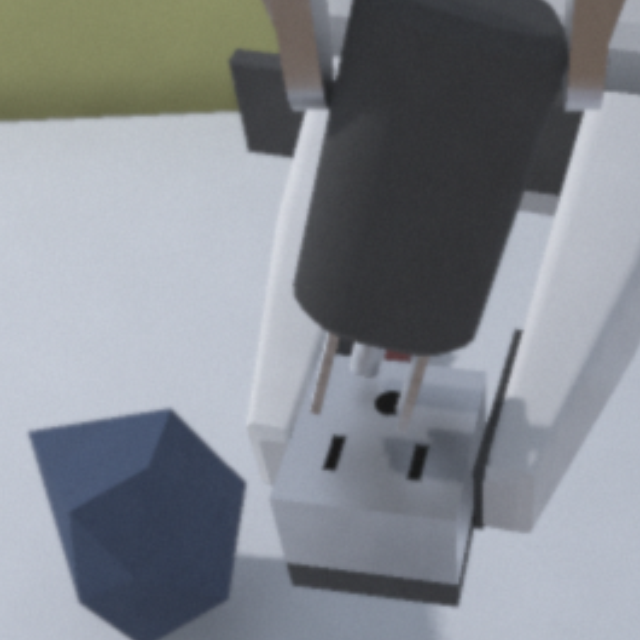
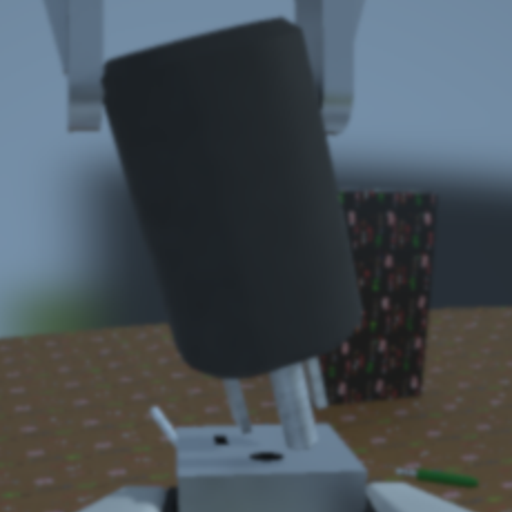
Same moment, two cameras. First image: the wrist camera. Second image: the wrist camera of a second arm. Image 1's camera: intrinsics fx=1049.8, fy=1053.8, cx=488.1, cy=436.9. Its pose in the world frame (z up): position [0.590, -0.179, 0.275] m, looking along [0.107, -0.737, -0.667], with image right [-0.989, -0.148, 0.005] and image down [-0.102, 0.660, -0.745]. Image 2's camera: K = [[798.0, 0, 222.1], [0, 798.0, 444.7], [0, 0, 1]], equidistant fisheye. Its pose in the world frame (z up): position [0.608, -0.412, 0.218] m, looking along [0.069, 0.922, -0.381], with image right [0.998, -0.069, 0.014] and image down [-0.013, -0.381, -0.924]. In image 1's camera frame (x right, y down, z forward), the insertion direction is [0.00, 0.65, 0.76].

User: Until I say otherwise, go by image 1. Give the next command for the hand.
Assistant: Swing the gripped part's back end 18° left and 10° closer to the camera, pivoting on its leading end. Twist it 9° clockwise, as seen from its back end. Shift the gripped part 3 mm right and 5 mm closer to the camera. Then push it straight in.
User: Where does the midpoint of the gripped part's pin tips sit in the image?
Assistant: (361, 392)
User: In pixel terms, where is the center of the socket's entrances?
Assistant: (383, 431)
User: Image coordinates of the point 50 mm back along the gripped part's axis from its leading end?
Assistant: (447, 73)
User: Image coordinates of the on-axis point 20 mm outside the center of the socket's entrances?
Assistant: (372, 336)
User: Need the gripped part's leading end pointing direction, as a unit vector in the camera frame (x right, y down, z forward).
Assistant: [-0.28, 0.77, 0.57]
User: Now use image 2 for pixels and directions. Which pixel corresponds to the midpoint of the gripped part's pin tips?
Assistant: (290, 427)
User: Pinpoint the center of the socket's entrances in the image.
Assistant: (262, 446)
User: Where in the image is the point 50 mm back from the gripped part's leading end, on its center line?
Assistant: (210, 108)
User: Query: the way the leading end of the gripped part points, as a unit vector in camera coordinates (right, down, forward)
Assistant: [0.24, 0.83, 0.50]
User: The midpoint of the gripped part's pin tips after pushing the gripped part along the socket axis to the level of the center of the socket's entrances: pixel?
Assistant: (289, 452)
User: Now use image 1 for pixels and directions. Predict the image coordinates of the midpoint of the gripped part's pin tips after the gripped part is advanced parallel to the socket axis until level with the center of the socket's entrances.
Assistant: (363, 410)
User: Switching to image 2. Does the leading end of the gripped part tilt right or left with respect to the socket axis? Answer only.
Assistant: Right
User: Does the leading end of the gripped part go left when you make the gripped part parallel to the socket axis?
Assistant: Yes
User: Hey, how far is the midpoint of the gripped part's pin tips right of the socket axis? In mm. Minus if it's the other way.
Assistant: 4
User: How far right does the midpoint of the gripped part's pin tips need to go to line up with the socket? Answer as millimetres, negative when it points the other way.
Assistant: -4
